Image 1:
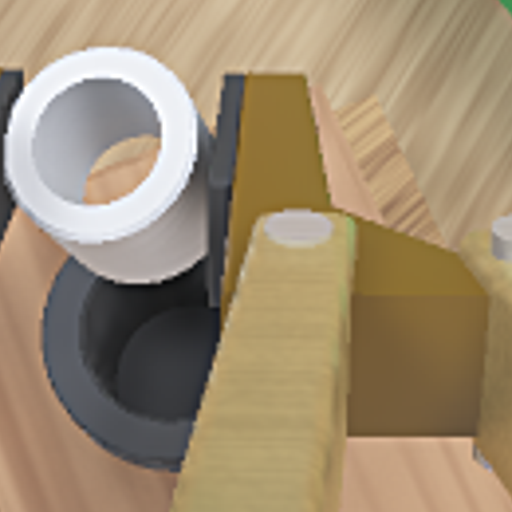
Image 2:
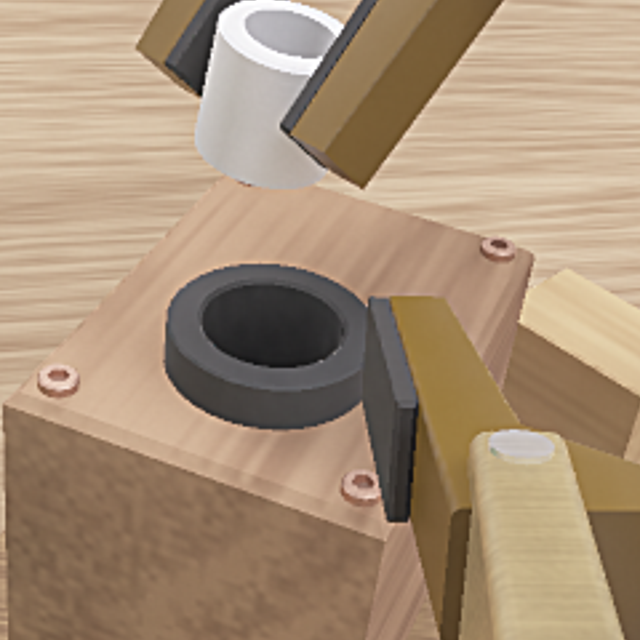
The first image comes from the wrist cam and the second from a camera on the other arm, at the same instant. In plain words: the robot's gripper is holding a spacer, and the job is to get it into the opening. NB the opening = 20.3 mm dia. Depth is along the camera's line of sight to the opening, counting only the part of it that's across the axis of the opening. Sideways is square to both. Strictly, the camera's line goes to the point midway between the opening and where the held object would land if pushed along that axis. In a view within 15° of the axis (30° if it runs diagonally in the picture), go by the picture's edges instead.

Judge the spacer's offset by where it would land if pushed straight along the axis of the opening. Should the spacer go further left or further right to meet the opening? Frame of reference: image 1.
left

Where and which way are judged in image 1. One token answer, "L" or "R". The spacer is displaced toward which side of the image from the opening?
R

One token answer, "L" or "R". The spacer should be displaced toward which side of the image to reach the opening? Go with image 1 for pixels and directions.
L

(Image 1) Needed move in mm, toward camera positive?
5.4 mm

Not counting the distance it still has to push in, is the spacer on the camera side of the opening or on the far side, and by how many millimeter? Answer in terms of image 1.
On the far side, 5.4 mm.

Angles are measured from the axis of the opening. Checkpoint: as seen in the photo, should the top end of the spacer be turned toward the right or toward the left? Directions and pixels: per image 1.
right

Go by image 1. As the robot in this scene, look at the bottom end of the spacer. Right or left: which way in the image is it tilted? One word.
right

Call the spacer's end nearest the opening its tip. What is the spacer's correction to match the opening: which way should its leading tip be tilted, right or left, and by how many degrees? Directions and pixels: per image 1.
Left, 7 degrees
